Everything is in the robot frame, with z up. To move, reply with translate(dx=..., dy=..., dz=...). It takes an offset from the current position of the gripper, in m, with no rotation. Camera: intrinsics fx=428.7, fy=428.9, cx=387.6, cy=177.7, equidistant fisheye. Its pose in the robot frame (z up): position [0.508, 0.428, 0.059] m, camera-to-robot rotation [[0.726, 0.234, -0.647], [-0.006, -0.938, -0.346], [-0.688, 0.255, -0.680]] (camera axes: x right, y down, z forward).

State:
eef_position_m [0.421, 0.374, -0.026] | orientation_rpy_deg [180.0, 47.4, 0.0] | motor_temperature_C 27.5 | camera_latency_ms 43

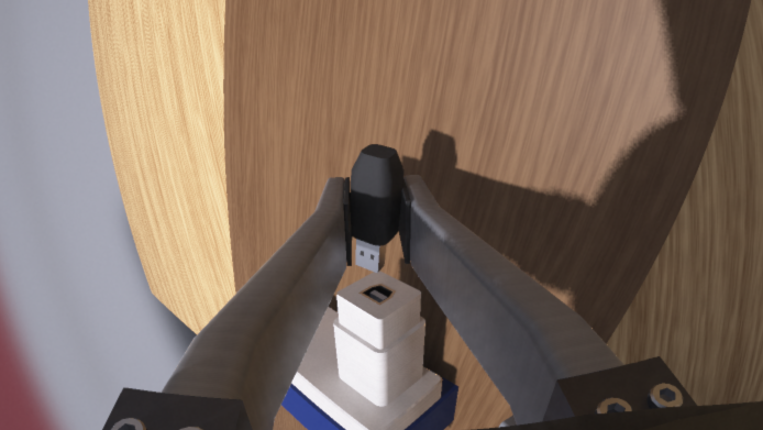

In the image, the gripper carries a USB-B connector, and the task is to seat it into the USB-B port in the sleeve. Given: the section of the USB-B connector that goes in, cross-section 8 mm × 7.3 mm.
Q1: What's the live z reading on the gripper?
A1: -0.026

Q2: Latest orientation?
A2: [180.0, 47.4, 0.0]
